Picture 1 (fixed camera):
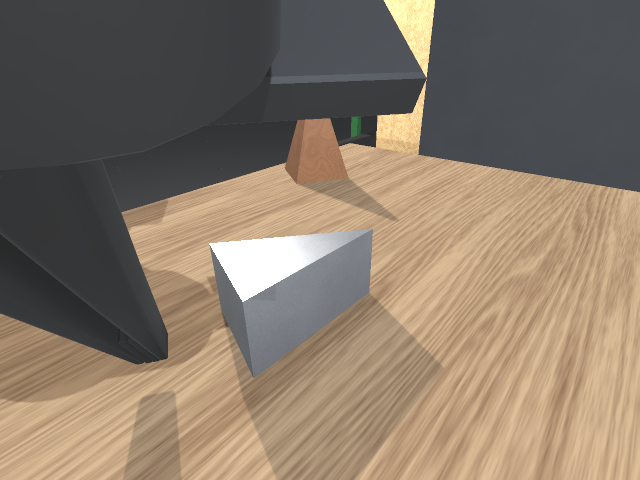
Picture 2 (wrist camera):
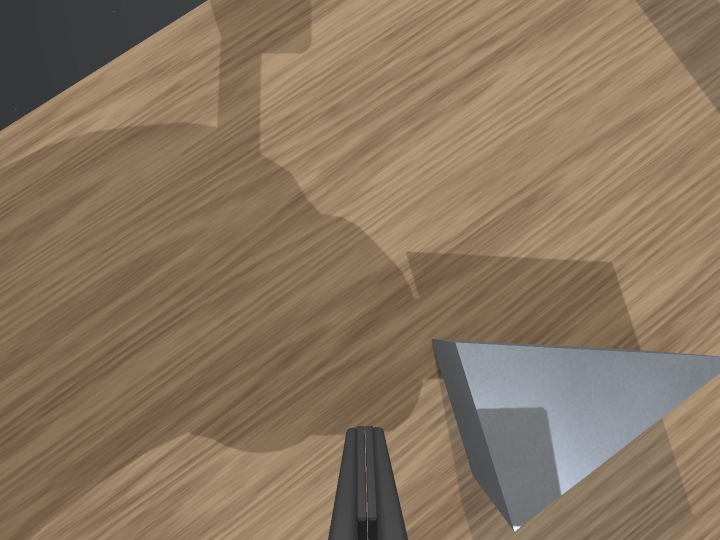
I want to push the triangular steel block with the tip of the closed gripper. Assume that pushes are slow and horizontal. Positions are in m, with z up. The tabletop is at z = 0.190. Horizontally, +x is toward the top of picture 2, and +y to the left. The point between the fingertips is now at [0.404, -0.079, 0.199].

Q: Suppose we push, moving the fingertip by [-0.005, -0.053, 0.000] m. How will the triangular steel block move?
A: It slides, and turns counterclockwise by about 40° (seen from above).
